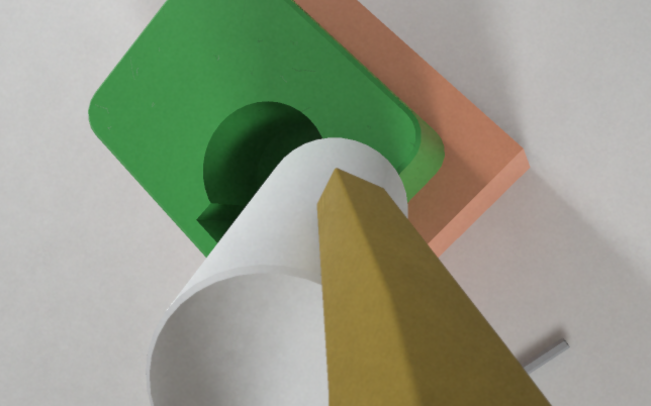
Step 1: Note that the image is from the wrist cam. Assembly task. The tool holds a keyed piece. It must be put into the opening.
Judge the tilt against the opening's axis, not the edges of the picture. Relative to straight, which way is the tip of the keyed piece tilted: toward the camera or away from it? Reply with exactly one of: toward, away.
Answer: away
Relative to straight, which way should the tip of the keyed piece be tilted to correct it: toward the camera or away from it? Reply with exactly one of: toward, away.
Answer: toward
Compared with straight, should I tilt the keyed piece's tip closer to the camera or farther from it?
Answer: Closer to the camera.
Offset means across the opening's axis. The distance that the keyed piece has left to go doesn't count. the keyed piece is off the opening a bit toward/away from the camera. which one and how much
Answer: toward, 23.7 mm
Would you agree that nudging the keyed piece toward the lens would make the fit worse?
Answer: Yes
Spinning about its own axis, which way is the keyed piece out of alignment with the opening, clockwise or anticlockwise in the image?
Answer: It's out anticlockwise.
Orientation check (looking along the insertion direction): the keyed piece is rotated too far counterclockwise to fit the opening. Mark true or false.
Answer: True
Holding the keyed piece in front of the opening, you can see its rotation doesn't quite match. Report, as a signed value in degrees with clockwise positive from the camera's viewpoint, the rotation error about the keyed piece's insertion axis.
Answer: -15 degrees
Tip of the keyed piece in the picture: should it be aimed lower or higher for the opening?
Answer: lower
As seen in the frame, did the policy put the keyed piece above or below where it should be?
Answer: Below
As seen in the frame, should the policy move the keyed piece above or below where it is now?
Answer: Above
